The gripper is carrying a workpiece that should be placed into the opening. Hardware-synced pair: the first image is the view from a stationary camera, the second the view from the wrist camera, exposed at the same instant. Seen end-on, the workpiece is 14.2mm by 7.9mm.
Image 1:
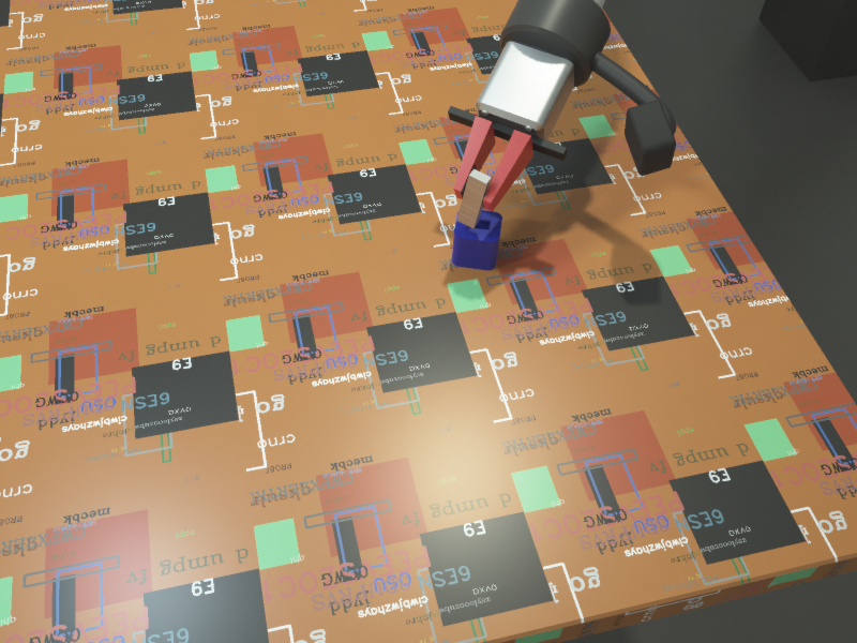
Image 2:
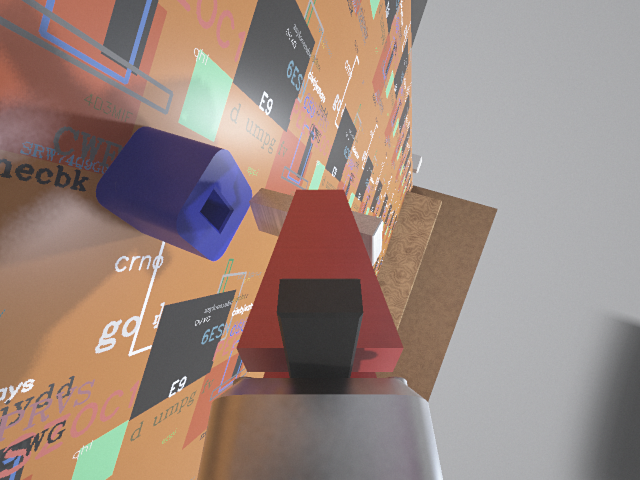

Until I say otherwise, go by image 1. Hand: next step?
Tilt the workpiece's tail end 8 degrees left, pivoting on its tip. Turn it 19 degrees counterclockwise, as seen from its tail end. Shift the workpiece 8.9 mm right and 8.3 mm away from the camera. Then slide it straight in.

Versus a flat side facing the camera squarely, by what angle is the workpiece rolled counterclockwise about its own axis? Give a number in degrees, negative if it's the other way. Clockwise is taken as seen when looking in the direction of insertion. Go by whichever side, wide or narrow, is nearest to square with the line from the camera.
-14
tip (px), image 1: [467, 221]
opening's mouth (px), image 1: [479, 223]
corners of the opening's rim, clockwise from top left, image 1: [469, 218], [489, 220], [488, 229], [468, 226]
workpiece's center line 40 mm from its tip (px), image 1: [478, 182]
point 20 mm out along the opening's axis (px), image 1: [481, 204]
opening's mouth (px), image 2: [218, 211]
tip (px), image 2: [259, 209]
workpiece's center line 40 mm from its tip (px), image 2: [361, 238]
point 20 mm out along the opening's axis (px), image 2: [269, 229]
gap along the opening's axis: 9.0 mm
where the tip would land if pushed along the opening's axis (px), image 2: [238, 202]
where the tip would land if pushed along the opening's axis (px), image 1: [466, 230]

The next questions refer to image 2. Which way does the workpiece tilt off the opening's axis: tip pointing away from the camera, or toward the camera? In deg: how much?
away, 8 degrees

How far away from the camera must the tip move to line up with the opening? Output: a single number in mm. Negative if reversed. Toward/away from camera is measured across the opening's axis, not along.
-10.9

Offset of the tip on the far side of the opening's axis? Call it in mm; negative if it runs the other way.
10.9
